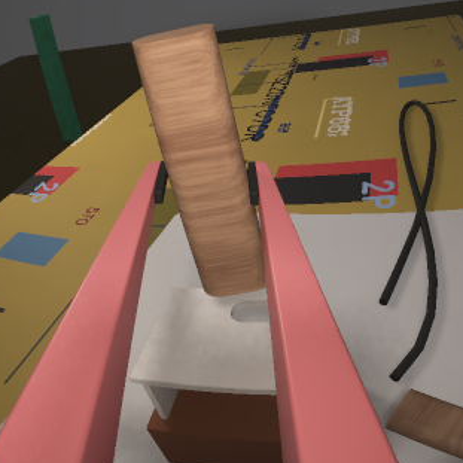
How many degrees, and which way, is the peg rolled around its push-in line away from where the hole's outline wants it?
12.6° counterclockwise.
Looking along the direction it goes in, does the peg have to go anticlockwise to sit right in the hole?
No
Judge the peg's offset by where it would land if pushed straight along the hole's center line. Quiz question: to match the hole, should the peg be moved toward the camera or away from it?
Away from it
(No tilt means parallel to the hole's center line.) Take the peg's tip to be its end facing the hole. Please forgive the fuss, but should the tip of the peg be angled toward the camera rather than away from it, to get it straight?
No
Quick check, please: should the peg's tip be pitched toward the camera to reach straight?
No
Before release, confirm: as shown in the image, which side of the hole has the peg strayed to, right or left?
Left
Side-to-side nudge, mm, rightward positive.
5.6 mm
